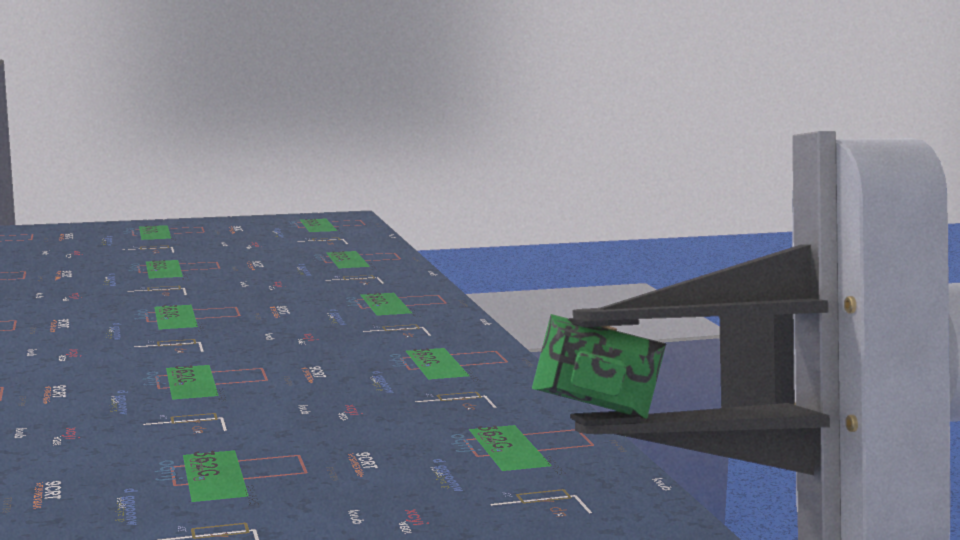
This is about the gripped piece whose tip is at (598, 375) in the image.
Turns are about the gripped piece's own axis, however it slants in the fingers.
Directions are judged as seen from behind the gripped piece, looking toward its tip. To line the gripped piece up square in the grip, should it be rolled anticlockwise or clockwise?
clockwise

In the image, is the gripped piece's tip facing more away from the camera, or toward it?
toward

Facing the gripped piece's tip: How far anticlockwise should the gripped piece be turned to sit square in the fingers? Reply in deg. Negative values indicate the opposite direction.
15.3

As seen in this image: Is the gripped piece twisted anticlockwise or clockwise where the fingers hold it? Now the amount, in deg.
15.3° clockwise
